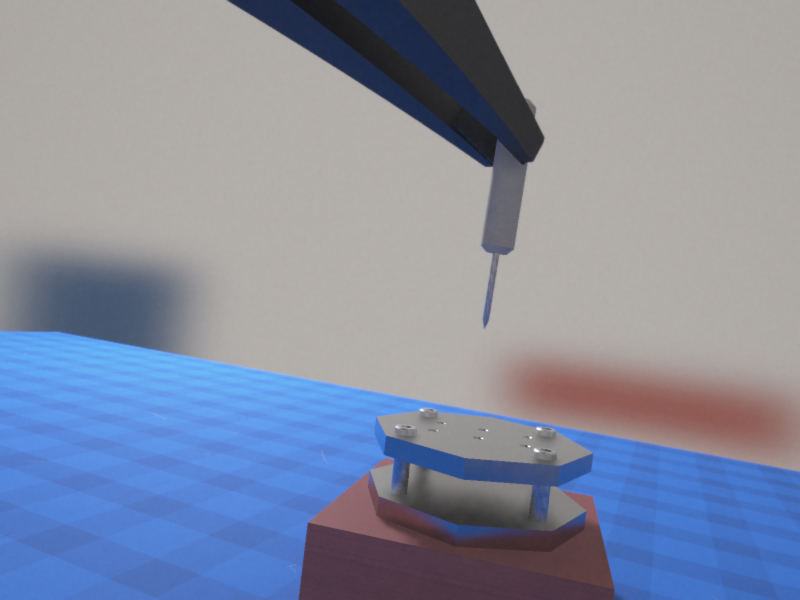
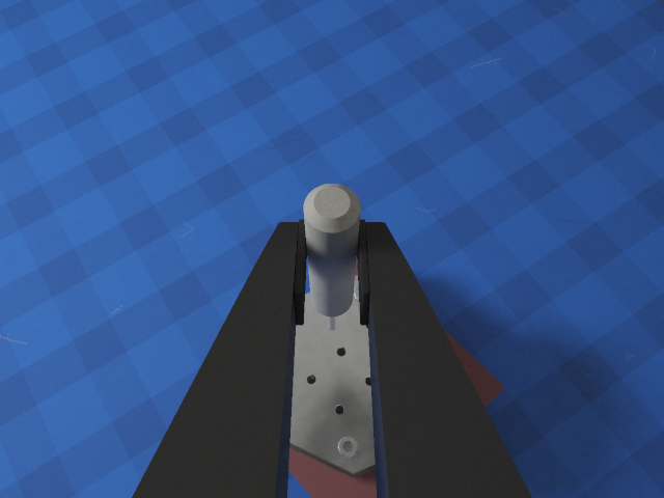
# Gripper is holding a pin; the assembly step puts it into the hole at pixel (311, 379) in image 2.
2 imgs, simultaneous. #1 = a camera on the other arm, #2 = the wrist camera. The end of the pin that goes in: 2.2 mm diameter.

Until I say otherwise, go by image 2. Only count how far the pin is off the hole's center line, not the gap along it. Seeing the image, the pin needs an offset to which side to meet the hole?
The left

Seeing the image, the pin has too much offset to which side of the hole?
The right

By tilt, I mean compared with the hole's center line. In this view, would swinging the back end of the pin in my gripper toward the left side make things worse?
No

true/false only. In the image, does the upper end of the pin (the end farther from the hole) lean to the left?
false

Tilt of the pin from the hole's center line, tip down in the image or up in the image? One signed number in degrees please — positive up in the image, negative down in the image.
-1

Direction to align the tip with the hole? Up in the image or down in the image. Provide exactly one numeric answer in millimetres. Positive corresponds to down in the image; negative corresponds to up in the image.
7

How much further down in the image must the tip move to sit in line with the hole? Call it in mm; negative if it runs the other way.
7

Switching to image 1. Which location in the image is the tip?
(484, 328)

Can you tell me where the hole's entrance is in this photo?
(440, 422)

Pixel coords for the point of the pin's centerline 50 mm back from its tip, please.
(508, 177)

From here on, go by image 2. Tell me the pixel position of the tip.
(332, 330)

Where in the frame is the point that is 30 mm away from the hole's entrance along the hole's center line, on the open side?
(304, 355)

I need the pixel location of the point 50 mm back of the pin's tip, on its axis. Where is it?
(332, 259)

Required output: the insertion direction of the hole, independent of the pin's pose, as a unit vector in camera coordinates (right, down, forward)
[0.04, 0.42, 0.90]

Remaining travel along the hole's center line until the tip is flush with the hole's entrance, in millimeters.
33 mm

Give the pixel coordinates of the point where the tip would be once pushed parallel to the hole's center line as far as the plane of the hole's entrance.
(335, 359)

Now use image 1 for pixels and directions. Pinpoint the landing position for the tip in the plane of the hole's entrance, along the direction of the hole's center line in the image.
(472, 428)

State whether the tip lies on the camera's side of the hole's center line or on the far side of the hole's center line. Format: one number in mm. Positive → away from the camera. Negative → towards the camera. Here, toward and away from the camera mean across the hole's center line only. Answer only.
-2

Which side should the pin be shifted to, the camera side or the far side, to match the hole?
The far side, 2 mm.
